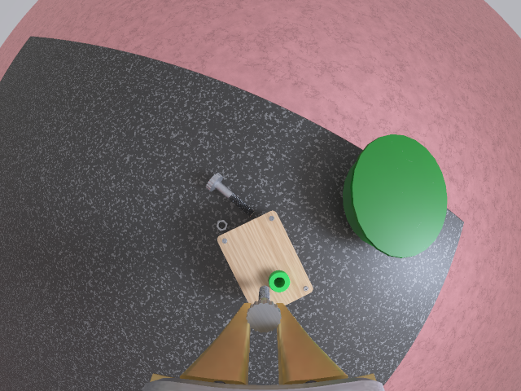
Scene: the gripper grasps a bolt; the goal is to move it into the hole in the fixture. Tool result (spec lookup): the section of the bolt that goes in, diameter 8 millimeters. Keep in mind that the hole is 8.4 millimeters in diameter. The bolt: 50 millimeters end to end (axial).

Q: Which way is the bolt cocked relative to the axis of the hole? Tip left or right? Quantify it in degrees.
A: Right, 1.7°
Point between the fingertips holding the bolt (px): (263, 305)
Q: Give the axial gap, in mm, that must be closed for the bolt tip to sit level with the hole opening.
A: Can't tell exactly at this size: roughly 0 to 16 mm. A closer look would help.
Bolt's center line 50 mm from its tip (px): (263, 318)
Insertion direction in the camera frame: [0.02, 0.13, 0.99]
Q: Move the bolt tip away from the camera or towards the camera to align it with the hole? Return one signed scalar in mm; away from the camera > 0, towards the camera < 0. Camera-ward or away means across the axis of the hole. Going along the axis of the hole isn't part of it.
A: -3
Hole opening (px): (279, 282)
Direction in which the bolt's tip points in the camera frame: [0.04, 0.10, 0.99]
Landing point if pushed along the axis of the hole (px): (264, 289)
